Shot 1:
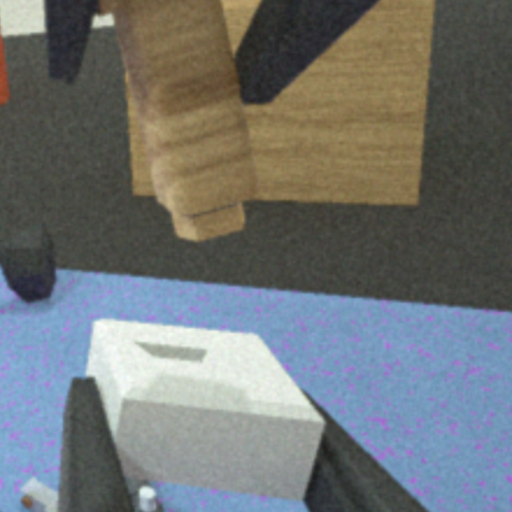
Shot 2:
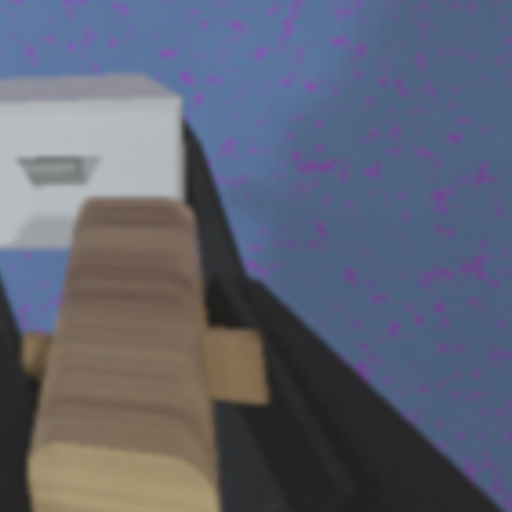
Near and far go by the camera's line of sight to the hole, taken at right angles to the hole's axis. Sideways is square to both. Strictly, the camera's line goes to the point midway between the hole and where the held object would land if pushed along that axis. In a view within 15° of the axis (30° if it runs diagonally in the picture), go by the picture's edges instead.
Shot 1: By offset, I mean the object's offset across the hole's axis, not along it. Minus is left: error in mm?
2.4 mm

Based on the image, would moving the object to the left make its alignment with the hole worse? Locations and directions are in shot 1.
No

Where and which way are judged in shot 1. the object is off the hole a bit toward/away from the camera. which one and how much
away, 1.6 mm

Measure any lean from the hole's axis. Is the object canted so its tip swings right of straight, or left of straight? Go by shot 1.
Right

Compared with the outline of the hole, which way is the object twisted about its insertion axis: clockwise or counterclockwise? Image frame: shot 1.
It's twisted counterclockwise.

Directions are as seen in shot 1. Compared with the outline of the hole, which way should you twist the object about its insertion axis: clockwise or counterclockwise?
Twist it clockwise.
